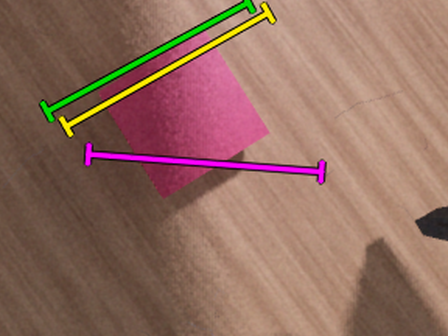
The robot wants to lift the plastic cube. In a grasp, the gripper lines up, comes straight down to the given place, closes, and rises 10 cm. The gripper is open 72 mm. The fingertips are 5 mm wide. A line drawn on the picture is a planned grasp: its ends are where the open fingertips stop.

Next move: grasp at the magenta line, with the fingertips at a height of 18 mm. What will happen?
It slips out as the fingers close.
